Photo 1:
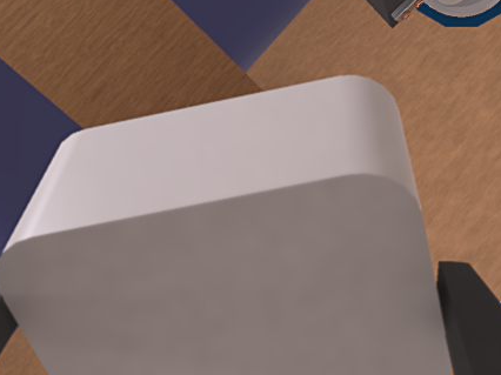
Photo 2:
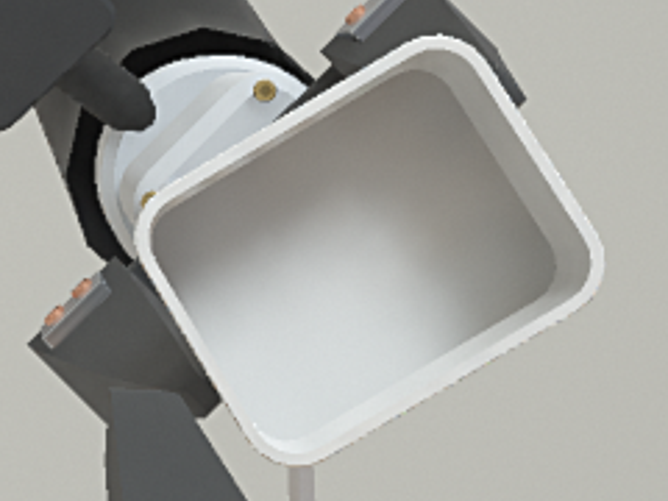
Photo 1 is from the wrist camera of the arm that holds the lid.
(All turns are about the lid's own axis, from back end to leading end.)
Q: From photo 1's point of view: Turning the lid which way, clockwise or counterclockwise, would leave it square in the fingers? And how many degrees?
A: 14.0° clockwise
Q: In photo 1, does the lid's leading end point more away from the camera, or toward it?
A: away
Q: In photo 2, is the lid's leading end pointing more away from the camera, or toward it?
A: toward
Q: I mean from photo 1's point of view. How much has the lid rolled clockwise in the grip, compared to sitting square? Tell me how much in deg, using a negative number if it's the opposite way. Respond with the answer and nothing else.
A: -14.0
